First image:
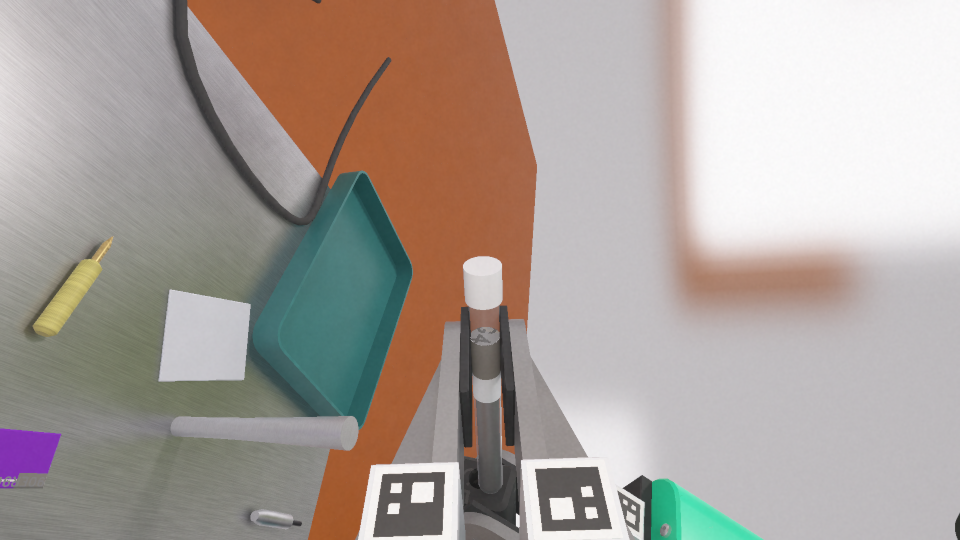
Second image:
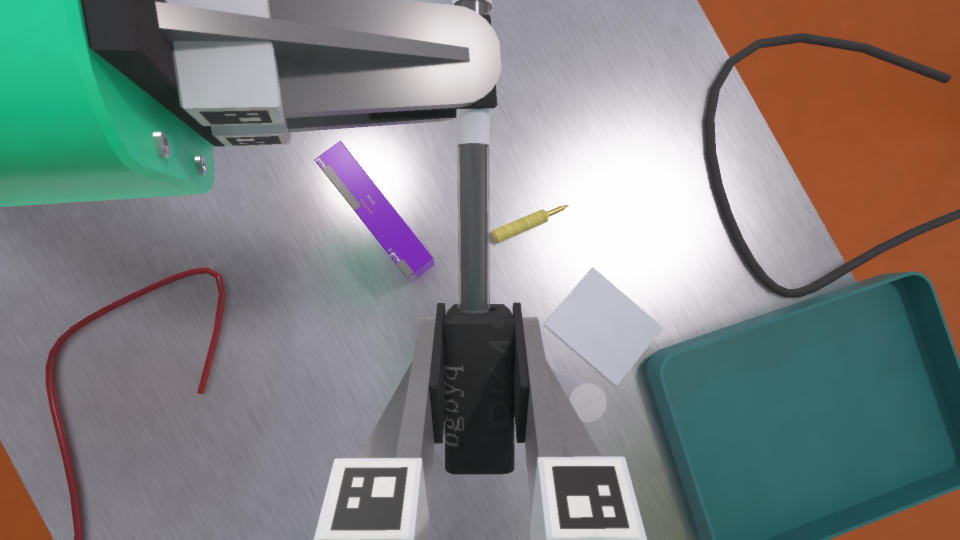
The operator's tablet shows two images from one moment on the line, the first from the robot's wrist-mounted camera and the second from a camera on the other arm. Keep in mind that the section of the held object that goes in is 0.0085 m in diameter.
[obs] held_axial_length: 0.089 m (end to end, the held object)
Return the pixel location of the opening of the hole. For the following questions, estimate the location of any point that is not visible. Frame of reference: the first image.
(480, 478)
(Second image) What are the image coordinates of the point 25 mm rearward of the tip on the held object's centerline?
(473, 218)
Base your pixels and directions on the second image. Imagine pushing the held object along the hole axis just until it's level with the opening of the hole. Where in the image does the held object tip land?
(474, 311)
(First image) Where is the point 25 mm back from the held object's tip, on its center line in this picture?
(488, 435)
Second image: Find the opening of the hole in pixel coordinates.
(480, 309)
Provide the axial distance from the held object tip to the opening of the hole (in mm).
0.2
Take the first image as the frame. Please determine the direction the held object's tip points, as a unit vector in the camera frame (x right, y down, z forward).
[0.03, 0.85, 0.52]
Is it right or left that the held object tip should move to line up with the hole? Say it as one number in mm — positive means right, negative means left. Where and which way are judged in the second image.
1.7
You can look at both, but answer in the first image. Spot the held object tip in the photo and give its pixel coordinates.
(490, 484)
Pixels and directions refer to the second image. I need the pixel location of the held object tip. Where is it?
(474, 311)
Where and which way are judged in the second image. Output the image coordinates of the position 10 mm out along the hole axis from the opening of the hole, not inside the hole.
(480, 273)
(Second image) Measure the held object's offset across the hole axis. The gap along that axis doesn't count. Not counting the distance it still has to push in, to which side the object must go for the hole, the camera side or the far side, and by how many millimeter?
To the far side, 4.1 mm.
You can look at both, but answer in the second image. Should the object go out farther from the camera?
Yes
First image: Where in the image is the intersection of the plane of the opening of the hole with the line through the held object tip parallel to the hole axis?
(490, 484)
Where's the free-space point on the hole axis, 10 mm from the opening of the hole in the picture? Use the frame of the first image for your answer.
(480, 459)
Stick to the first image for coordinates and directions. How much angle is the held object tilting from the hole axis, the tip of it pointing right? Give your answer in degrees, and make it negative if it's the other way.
0
